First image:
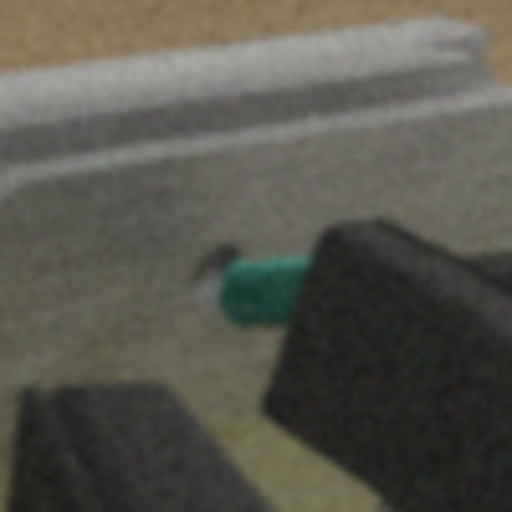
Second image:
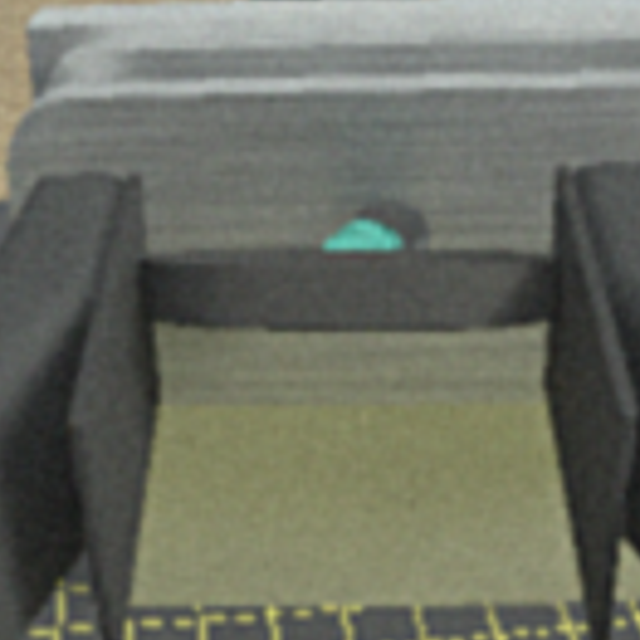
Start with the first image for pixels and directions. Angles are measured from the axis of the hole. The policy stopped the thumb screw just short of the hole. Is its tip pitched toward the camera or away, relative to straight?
Its tip is pitched away from the camera.

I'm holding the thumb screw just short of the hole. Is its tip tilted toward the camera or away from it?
Away from the camera.

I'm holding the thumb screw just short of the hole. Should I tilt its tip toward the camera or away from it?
Toward the camera.

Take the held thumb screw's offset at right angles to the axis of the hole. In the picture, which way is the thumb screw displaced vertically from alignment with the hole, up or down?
Down

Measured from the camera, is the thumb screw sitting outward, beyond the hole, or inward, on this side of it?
Inward

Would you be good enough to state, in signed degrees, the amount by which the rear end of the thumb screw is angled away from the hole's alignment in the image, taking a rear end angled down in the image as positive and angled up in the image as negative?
-19°
